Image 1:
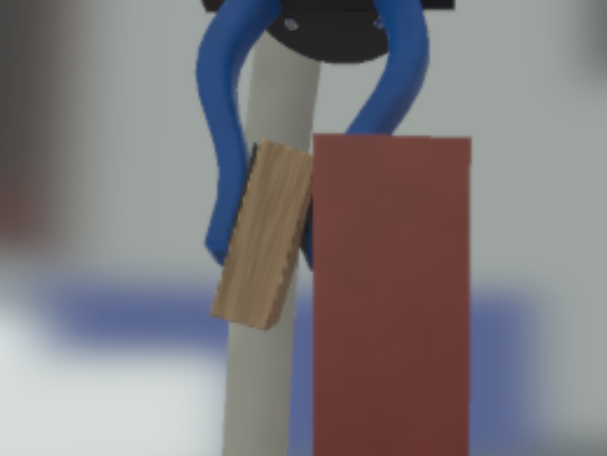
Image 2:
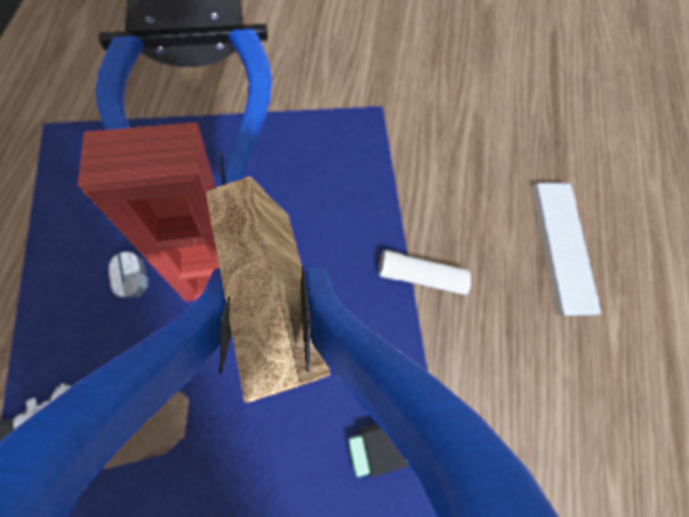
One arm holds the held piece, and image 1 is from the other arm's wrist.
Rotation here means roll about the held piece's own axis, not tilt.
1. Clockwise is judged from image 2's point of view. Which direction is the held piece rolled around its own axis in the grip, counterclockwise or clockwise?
counterclockwise

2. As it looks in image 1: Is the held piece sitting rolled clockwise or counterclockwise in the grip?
clockwise

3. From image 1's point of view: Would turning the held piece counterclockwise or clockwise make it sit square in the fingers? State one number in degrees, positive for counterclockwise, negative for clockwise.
15.8

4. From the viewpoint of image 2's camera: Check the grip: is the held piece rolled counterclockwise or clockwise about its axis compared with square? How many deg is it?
counterclockwise, 15.8°
